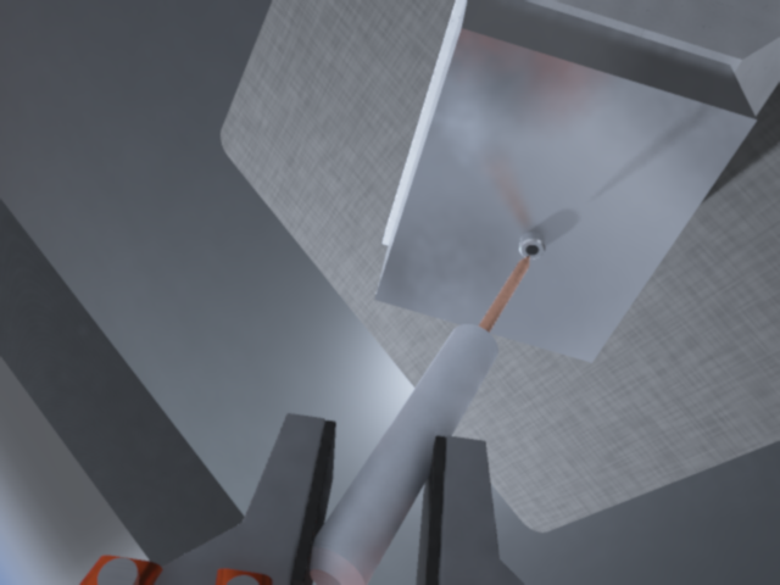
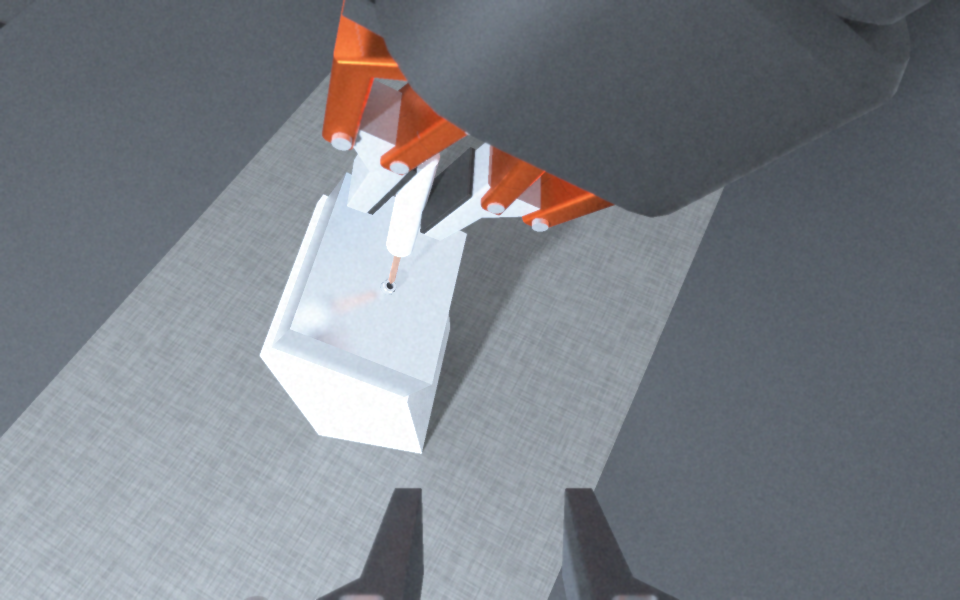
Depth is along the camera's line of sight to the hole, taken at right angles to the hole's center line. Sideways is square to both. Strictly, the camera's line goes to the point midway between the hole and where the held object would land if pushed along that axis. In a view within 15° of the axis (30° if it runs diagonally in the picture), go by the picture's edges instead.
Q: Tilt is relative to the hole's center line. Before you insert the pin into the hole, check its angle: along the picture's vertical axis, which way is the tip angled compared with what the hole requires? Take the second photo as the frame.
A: Down
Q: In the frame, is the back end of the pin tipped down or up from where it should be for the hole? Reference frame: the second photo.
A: up
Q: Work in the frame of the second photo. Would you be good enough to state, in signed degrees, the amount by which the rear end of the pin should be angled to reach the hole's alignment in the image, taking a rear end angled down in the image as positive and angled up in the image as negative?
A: +15.0°
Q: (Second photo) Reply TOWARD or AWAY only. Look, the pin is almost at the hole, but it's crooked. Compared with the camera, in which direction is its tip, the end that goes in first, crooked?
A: AWAY
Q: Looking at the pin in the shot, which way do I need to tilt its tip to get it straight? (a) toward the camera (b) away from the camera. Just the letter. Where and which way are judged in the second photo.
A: a
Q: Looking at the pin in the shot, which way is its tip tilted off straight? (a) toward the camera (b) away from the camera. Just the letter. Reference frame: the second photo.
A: b
